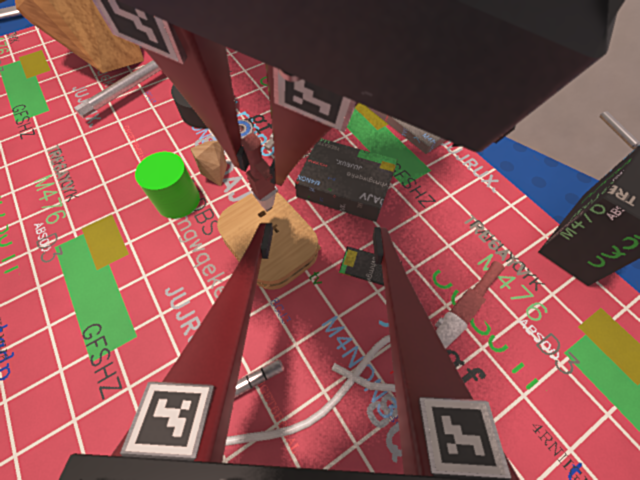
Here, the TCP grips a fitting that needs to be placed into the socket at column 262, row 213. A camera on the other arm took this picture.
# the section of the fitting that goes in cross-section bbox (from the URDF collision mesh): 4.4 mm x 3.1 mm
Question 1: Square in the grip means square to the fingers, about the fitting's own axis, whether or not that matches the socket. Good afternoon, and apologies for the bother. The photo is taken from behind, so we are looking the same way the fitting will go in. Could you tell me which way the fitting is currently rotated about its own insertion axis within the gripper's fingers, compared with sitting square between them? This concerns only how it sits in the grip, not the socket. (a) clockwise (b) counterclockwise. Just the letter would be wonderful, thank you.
a

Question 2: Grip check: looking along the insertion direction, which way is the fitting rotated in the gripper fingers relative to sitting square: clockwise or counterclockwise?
Clockwise

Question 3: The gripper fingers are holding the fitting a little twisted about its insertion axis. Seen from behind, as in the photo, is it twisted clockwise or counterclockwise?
Clockwise

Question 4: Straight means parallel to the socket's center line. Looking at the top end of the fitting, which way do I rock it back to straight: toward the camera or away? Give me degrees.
Away from the camera, 13°

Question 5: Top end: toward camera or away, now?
toward

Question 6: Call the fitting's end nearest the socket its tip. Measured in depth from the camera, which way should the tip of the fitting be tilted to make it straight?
Toward the camera

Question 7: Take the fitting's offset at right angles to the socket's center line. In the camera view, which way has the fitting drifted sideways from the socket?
To the right

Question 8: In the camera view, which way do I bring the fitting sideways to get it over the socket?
To the left

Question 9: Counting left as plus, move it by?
4.3 mm

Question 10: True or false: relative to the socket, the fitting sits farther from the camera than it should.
False
